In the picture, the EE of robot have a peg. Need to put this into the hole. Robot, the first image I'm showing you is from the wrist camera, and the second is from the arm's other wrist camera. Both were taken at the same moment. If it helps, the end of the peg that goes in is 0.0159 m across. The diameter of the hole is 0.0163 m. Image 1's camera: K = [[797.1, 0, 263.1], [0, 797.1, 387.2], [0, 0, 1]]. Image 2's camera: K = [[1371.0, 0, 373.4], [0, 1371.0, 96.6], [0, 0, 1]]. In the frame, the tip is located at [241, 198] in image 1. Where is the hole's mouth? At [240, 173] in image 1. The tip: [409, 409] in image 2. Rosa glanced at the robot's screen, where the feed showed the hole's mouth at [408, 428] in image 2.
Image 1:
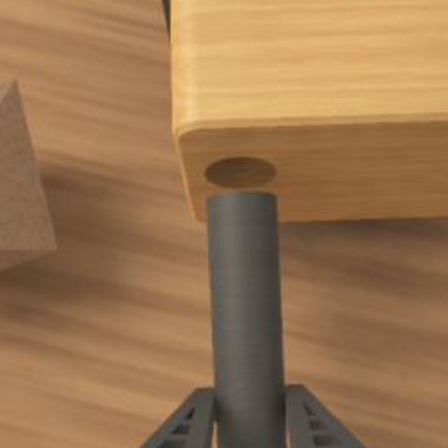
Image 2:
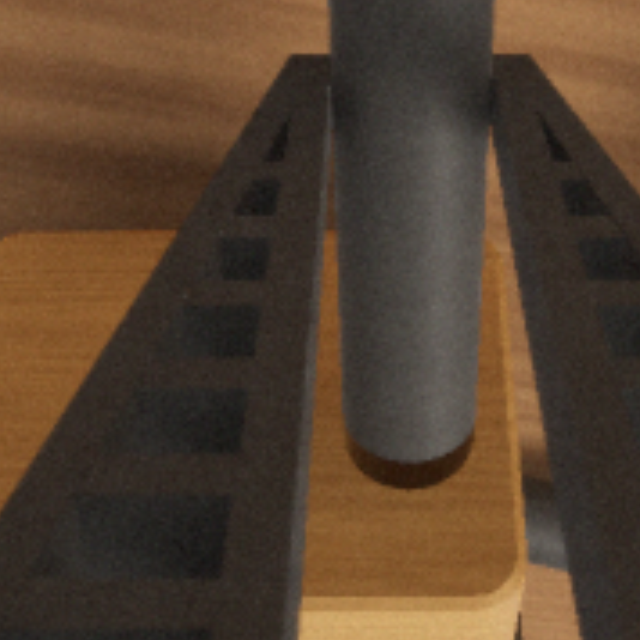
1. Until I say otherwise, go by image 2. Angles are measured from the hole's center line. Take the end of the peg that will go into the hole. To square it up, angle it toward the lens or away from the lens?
Away from the lens

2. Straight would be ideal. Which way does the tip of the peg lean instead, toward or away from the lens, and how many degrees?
Toward the lens, 12°

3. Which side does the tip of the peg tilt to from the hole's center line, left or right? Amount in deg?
1° right

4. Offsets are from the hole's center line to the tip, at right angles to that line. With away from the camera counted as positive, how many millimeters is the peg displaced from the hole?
-1.0 mm
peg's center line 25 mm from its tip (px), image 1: [246, 311]
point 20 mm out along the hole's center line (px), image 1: [243, 258]
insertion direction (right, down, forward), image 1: [-0.04, -0.98, 0.17]
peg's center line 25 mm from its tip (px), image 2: [410, 250]
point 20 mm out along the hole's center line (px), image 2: [410, 339]
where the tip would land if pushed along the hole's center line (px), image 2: [408, 435]
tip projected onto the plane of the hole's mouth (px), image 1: [240, 171]

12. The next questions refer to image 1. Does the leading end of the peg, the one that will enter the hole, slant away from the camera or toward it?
toward

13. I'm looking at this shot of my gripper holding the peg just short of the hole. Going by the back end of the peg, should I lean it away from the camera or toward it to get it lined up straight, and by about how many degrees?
Toward the camera, 12°
